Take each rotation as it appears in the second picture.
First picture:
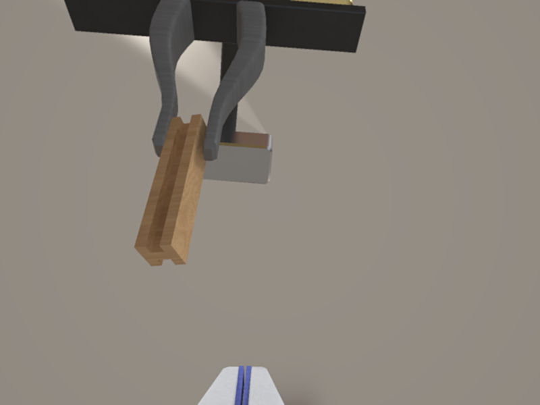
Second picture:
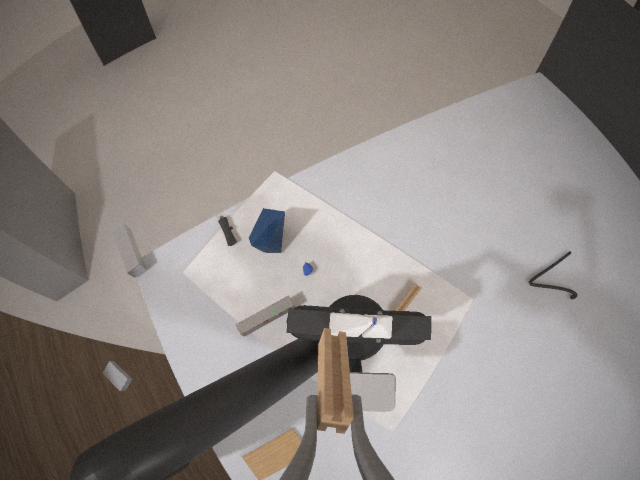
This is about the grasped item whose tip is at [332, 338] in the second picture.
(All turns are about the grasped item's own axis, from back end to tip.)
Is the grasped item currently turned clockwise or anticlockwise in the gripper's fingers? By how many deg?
clockwise, 15°
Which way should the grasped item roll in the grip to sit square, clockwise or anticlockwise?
anticlockwise
